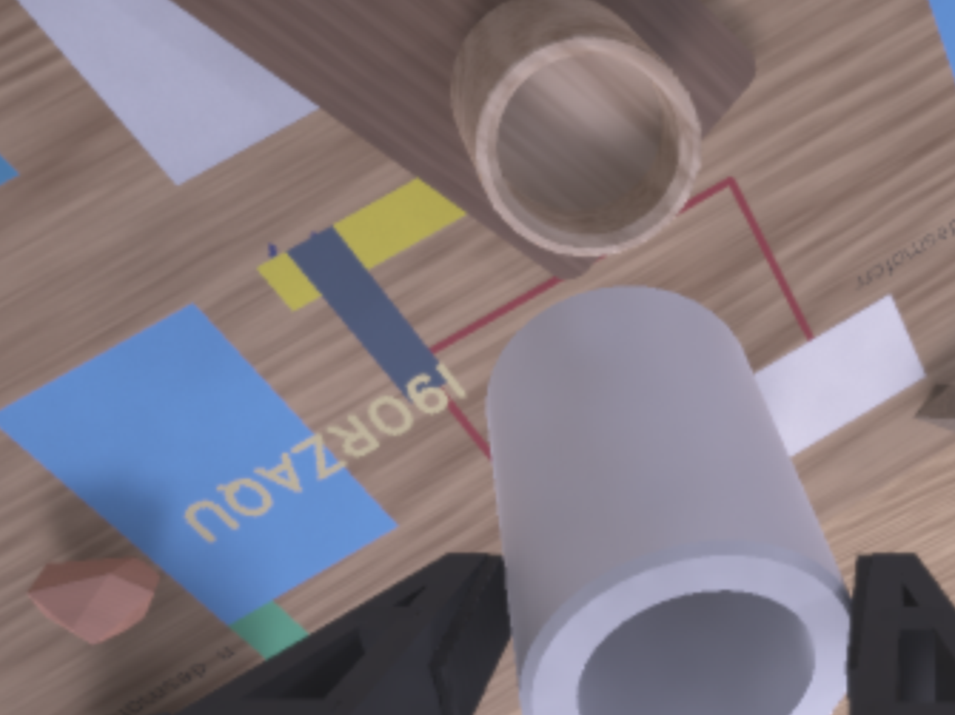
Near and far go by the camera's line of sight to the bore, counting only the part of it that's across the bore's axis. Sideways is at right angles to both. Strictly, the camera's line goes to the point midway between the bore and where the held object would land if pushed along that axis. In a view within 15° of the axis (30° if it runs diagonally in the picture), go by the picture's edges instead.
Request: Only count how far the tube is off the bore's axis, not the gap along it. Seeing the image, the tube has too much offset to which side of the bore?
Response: The left
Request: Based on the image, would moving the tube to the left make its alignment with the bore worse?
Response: Yes
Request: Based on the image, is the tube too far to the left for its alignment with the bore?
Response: Yes
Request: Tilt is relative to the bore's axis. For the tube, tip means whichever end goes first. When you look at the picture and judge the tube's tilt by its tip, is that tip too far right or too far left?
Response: The tip is too far right.
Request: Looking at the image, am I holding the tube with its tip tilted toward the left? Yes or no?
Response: No
